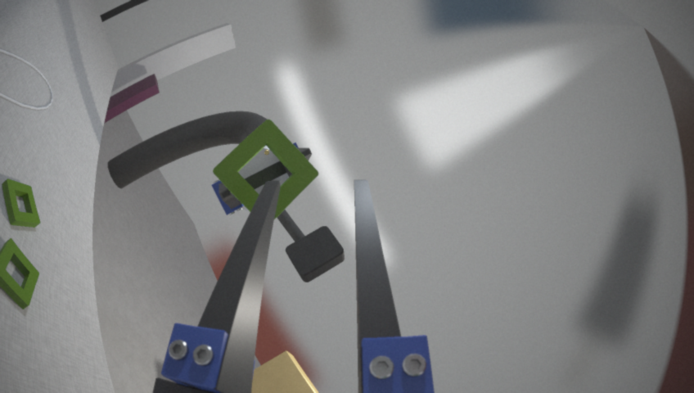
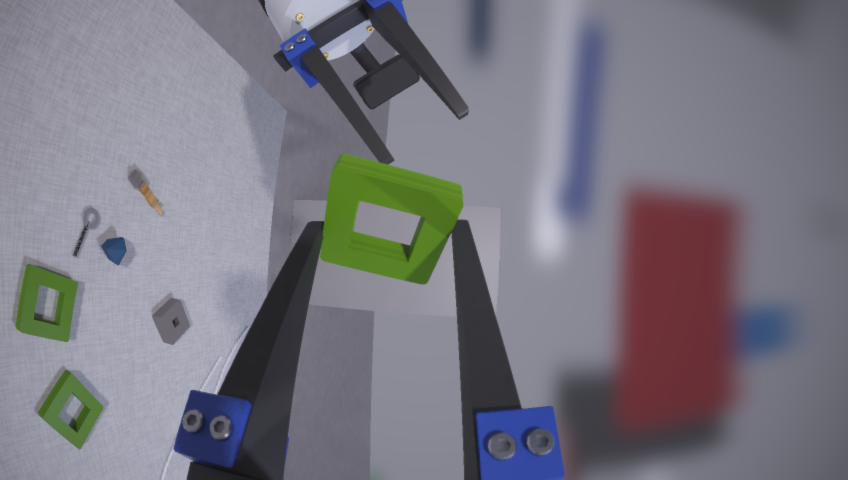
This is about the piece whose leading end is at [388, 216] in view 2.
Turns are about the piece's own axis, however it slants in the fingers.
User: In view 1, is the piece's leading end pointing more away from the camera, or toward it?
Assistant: toward

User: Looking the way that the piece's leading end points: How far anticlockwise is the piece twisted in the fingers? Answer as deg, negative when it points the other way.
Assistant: -17
